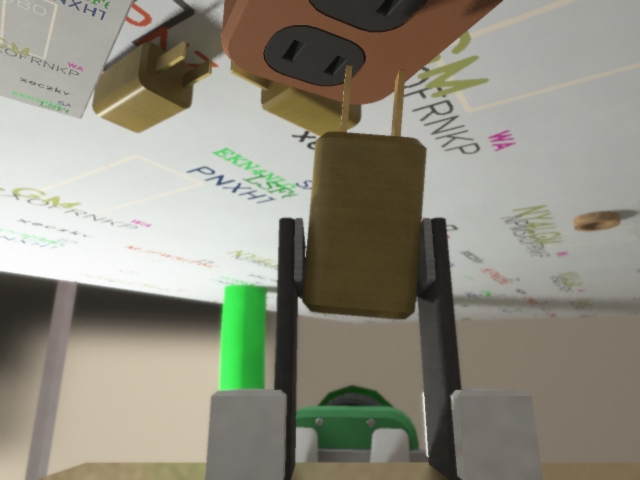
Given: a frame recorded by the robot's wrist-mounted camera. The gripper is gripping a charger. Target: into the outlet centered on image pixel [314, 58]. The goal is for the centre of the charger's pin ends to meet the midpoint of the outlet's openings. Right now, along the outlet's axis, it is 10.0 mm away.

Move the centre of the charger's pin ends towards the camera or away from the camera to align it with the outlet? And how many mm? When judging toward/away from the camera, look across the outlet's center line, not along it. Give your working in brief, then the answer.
Tip at [374, 71], outlet at [314, 58]
Gap along the axis ≈ 10.0 mm
Pushed straight in, it lands at [374, 37]
Its miss has a component of 20.8 px towards the camera
Scale that way ≈ 2.57 px/mm
Offset = 20.8 / 2.57 = 8.1 mm
Final answer: 8.1 mm away
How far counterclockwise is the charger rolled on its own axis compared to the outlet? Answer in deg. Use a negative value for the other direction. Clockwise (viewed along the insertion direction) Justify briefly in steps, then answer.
Across its tip, its midline runs from [345, 69] to [403, 74]
Matched to the outlet, that would run from [349, 64] to [398, 79]
So it's rolled about 28° counterclockwise
Final answer: 28
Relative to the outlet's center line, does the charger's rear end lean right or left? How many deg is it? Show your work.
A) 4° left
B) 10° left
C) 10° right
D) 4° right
Tip at [374, 71]
50 mm back along its center line: [358, 275]
If it were straight, that would be at [377, 273]
The difference has a component of 16.5 px left
At about 4.4 px/mm, that's 16.5 / 4.4 = 3.7 mm
Its rear end leans asin(3.7 / 50) = 4° that way, so its tip points right
Final answer: A
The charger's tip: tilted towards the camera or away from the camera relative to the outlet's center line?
towards
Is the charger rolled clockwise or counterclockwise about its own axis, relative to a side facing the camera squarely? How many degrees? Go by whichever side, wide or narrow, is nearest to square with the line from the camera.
4° clockwise
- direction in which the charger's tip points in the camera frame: [0.08, -1.00, 0.05]
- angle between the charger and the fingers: 16°
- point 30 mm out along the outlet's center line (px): [312, 161]
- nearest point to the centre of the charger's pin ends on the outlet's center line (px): [314, 91]
